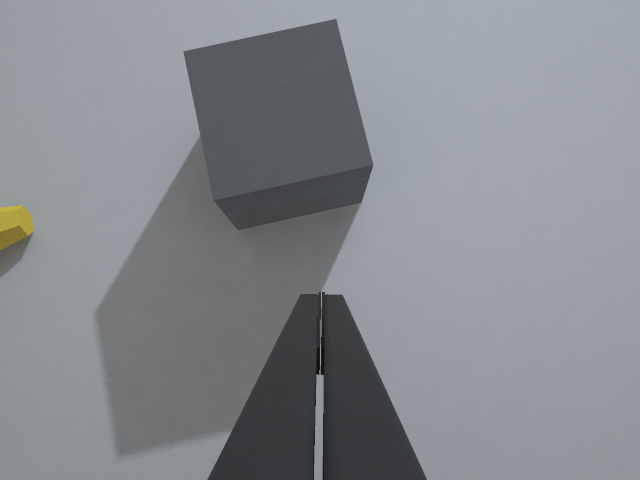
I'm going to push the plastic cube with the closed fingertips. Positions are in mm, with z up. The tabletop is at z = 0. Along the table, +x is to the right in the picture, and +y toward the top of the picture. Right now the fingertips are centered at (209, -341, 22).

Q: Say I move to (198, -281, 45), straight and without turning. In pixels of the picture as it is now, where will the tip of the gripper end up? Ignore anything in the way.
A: (270, 33)

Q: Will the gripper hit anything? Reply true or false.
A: true
